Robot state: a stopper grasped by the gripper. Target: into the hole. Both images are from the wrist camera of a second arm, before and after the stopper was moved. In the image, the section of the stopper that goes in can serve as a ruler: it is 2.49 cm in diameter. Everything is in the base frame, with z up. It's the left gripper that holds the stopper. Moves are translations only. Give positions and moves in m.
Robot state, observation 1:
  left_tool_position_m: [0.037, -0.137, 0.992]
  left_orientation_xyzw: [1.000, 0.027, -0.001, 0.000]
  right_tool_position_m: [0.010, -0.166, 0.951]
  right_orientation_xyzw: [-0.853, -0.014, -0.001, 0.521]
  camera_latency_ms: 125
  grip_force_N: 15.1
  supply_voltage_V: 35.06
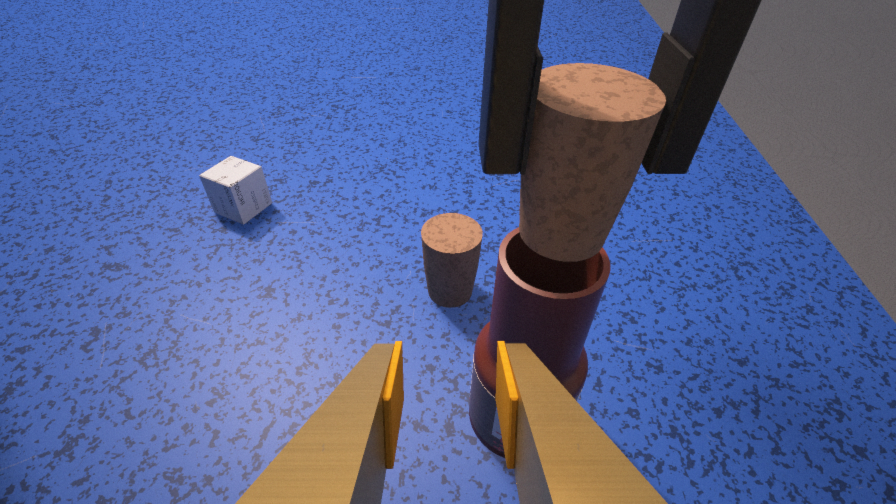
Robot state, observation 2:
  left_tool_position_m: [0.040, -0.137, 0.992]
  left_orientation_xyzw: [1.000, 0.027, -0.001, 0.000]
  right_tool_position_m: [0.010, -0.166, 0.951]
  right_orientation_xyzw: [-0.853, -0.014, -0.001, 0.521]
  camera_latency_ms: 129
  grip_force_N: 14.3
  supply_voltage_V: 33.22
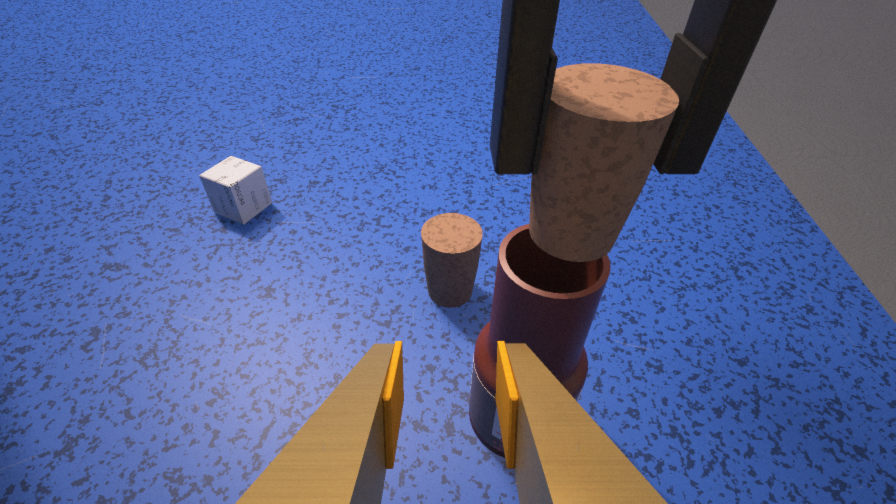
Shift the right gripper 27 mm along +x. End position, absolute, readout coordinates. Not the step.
[0.037, -0.166, 0.951]

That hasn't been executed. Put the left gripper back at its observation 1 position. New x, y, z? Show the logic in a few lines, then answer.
Now at [0.040, -0.137, 0.992]
Move by [-0.003, 0.000, 0.000]
x: 0.040 - 0.003 = 0.037
y: -0.137 + 0.000 = -0.137
z: 0.992 + 0.000 = 0.992
=> [0.037, -0.137, 0.992]
